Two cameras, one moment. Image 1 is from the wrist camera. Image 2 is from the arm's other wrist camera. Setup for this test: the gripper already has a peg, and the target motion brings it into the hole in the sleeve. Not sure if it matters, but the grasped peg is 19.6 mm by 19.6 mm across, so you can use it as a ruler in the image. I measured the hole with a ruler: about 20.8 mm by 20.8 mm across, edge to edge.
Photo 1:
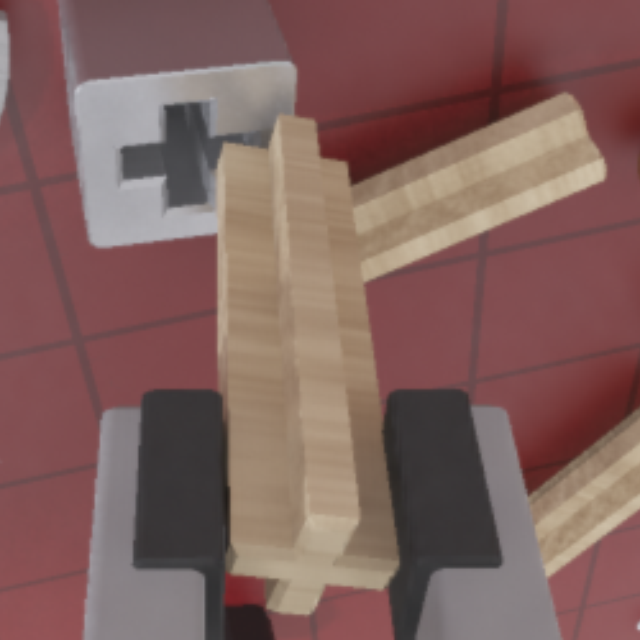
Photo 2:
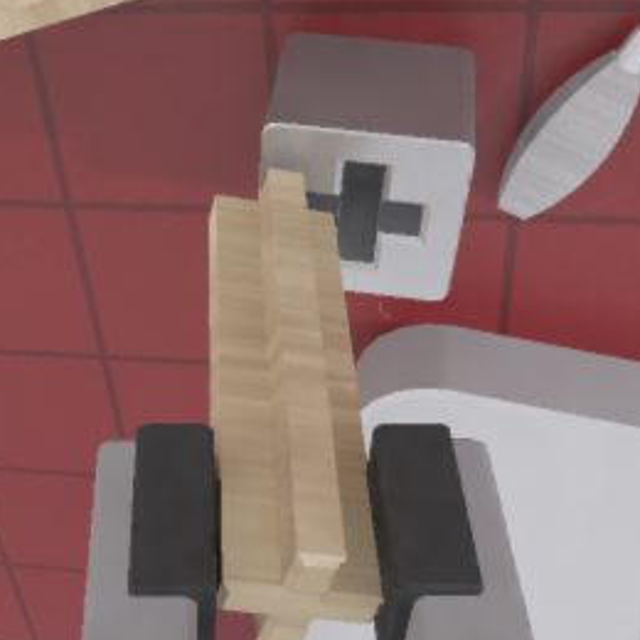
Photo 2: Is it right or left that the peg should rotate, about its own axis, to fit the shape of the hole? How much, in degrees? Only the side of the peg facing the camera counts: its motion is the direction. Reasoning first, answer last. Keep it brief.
Across its tip, its midline runs from [218, 205] to [322, 222]
Matched to the hole, that would run from [217, 213] to [324, 213]
So it's rolled about 12° right
Final answer: Left, 12°
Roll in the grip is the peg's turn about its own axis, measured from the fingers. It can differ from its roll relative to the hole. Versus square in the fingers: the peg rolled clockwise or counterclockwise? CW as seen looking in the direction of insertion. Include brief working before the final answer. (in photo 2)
Across its tip, its midline runs from [218, 205] to [322, 222]
Square in the fingers, that would run from [217, 213] to [324, 213]
So it's rolled about 12° clockwise
Final answer: Clockwise
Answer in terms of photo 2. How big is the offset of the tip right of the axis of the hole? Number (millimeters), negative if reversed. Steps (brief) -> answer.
Tip at [270, 213], hole at [358, 217]
Gap along the axis ≈ 2.3 mm
Pushed straight in, it lands at [272, 205]
Its miss has a component of 86.8 px left
Scale that way ≈ 6.06 px/mm
Offset = 86.8 / 6.06 = 14.3 mm
Final answer: -14.3
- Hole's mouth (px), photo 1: [188, 160]
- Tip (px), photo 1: [281, 162]
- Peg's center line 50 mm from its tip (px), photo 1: [299, 413]
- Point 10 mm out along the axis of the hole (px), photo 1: [200, 202]
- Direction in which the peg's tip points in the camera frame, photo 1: [-0.01, -0.67, 0.74]
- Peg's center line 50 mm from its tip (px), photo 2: [288, 455]
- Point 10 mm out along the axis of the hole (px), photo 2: [353, 257]
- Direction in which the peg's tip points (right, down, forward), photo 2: [-0.01, -0.67, 0.74]
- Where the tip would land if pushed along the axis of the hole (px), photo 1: [277, 153]
